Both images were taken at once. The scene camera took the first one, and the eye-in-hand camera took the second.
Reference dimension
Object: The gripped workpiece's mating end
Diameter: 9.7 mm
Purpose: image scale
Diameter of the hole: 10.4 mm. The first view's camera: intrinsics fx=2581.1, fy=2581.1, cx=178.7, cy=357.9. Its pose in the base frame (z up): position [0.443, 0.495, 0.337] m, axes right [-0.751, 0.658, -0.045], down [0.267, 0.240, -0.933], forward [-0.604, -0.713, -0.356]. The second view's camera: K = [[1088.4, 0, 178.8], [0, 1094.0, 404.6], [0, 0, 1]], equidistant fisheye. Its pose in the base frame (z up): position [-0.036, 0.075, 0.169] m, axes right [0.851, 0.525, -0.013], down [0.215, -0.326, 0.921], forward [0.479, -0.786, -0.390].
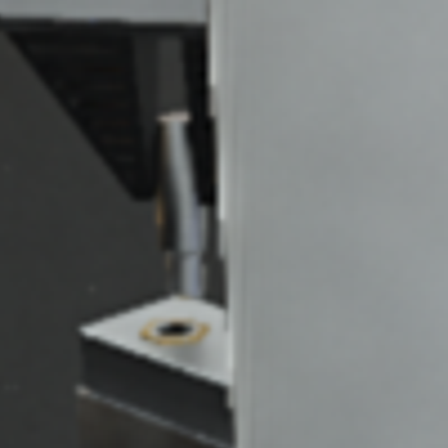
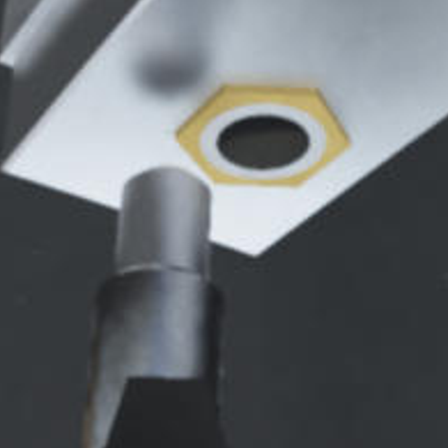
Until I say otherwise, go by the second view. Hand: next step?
Tilt the gripped workpiece's rear end 2° right, pivoting on its tip. Move the gripped workpiece 10.4 mm right and 0.8 mm away from the camera. Then guide it straight in.
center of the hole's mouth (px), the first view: [174, 329]
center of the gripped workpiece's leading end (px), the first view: [186, 296]
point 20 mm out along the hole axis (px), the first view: [171, 259]
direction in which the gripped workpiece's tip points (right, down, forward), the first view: [0.06, 0.95, 0.31]
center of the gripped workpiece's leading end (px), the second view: [167, 182]
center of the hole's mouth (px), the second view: [263, 143]
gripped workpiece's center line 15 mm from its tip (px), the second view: [159, 308]
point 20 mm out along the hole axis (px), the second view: [268, 302]
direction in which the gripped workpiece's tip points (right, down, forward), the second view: [0.05, -0.93, 0.36]
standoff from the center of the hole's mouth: 5.9 mm
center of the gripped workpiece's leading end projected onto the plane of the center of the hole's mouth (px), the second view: [168, 138]
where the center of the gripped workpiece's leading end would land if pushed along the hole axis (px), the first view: [187, 316]
